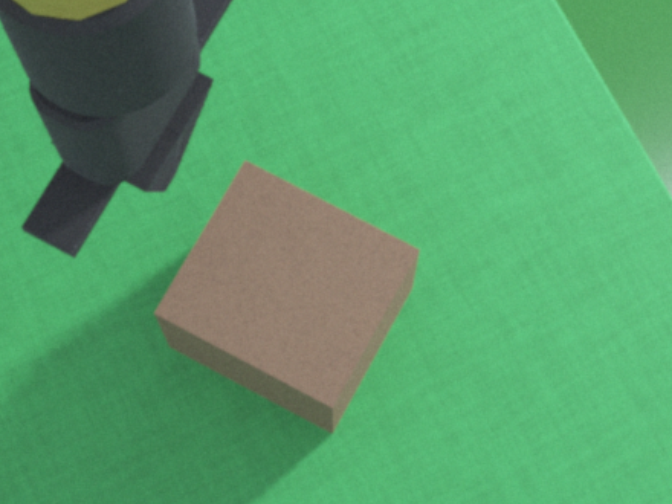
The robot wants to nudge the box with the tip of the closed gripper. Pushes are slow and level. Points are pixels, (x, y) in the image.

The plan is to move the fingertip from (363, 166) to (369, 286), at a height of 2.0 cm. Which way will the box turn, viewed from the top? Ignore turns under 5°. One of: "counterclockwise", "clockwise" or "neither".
clockwise
